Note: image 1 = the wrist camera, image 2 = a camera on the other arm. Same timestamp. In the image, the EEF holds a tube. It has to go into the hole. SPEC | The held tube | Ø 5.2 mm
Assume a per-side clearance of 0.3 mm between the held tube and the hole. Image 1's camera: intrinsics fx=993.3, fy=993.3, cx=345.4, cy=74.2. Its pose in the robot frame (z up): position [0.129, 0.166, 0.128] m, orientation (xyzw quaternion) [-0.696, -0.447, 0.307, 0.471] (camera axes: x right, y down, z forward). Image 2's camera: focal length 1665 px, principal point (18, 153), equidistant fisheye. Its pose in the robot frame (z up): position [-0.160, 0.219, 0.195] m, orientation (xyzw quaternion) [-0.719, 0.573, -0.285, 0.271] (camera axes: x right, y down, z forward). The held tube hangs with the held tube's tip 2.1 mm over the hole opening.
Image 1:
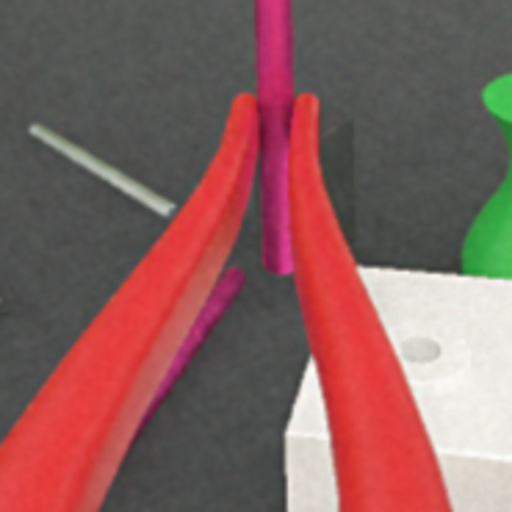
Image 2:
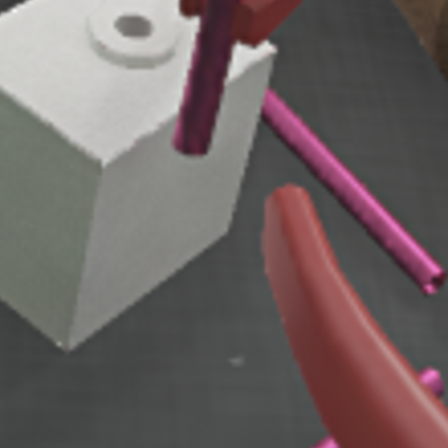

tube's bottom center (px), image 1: (280, 264)
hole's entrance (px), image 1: (419, 349)
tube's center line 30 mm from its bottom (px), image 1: (275, 85)
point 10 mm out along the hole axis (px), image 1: (421, 287)
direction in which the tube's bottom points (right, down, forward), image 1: [0.00, 0.92, 0.40]
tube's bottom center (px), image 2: (190, 144)
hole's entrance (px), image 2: (134, 26)
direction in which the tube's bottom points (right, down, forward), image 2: [-0.11, 0.74, 0.67]
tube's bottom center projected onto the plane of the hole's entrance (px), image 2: (188, 155)
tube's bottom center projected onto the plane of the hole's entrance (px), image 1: (281, 275)
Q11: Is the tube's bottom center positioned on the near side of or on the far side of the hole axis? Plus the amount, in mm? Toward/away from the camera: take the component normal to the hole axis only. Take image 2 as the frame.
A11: near side, 24.9 mm
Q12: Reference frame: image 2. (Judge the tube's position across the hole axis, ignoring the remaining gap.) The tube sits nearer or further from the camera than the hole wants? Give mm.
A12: Nearer, 24.9 mm.
